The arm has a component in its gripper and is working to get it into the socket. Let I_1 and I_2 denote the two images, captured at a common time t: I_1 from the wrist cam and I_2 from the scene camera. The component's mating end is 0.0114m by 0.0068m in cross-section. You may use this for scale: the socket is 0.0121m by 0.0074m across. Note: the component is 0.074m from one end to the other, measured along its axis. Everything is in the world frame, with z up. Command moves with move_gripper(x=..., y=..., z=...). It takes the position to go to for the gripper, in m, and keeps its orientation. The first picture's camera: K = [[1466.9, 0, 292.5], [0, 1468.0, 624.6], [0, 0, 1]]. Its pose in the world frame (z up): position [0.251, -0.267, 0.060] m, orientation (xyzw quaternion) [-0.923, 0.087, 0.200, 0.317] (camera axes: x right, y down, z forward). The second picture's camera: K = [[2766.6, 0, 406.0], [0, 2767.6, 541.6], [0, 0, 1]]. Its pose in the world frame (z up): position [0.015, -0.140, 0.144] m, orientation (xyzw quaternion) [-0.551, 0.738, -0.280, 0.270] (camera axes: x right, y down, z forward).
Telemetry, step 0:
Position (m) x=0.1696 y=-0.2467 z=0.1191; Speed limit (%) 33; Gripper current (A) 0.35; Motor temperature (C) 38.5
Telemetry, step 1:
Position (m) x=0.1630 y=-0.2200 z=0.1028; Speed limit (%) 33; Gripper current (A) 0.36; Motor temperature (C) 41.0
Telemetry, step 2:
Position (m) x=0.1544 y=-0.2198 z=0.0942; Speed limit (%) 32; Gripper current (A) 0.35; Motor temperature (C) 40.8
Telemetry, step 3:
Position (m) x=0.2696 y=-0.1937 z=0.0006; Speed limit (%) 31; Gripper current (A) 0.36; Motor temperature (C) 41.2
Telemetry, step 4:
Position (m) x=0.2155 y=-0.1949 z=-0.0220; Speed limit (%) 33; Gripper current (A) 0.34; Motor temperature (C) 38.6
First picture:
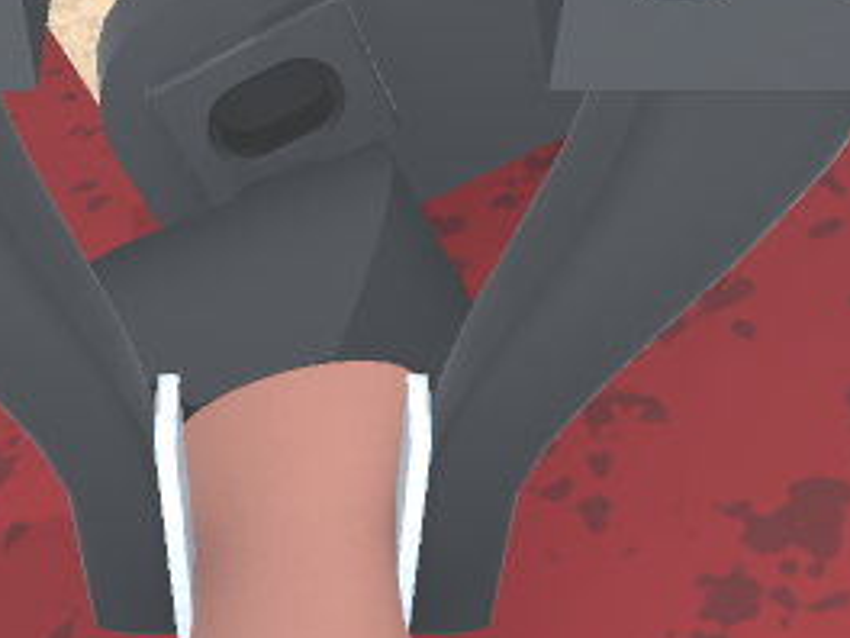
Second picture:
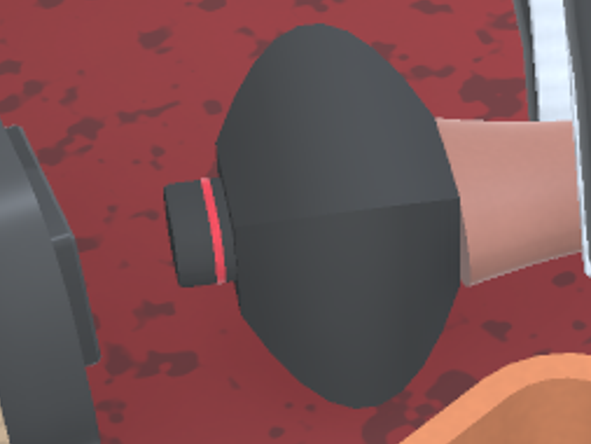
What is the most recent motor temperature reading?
38.6 C
